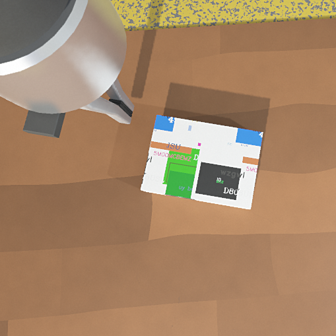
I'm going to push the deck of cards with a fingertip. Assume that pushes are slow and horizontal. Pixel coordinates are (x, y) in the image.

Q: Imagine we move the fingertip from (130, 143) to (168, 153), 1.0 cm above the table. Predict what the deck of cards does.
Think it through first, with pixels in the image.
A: In the image, it goes mostly right.
The center of mass is at (203, 162).
The push's line passes through the center of mass.
Pushing right, through the center of mass, slides it with almost no turn.
Answer: It slides along with almost no turn.
